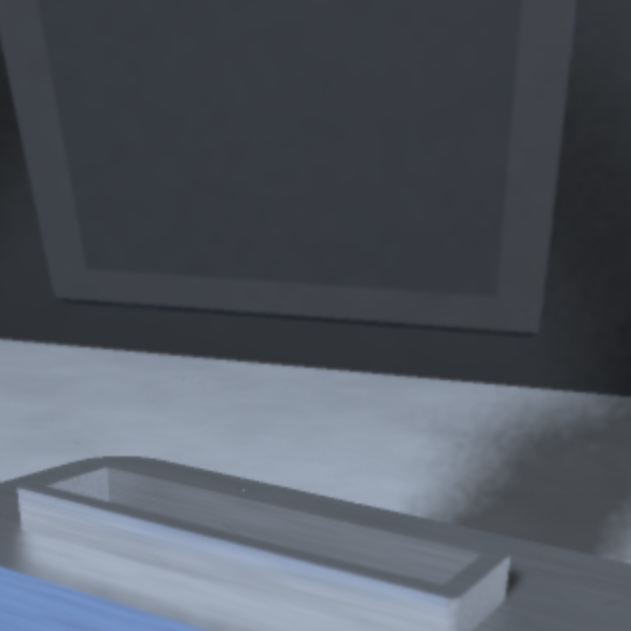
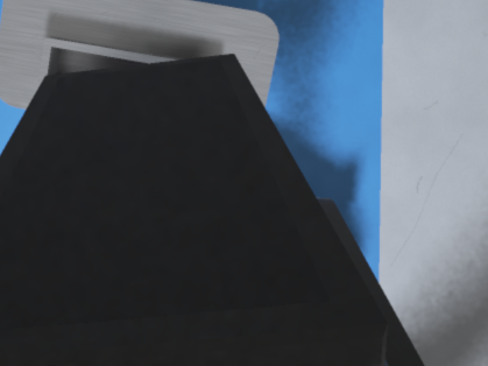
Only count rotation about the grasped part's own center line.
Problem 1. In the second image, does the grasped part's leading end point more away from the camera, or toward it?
Away

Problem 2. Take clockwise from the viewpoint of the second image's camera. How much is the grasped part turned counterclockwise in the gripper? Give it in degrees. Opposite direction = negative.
8
